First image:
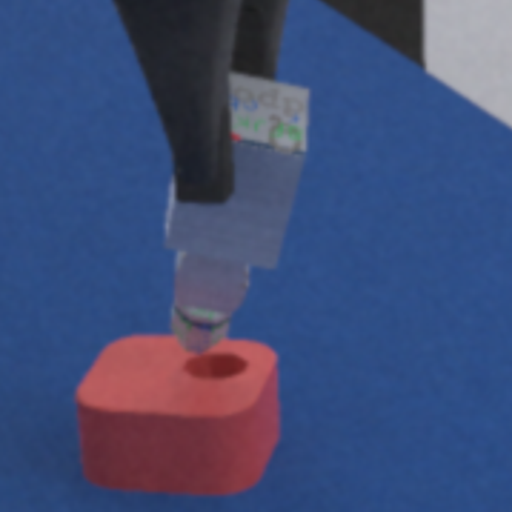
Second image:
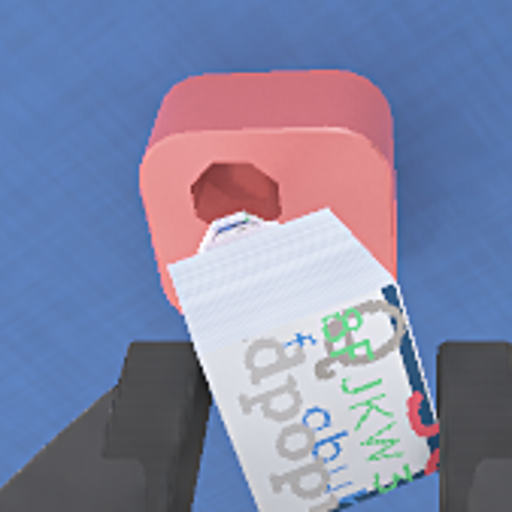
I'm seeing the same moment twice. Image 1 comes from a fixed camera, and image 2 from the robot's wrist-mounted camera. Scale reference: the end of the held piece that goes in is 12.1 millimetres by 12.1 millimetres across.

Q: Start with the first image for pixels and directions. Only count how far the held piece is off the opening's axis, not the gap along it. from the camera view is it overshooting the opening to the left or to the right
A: to the left

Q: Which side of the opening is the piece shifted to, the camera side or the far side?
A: The far side, 1 mm.

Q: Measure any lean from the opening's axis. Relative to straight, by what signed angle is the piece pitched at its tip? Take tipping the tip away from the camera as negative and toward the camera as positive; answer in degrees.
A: -21.9°

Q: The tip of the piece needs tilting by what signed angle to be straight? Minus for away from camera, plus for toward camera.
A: +21.9°

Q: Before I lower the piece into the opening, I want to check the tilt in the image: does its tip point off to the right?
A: No

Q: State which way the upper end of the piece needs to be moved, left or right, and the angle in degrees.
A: Left, 12.2 degrees

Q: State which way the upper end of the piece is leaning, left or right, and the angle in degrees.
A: Right, 12.2 degrees
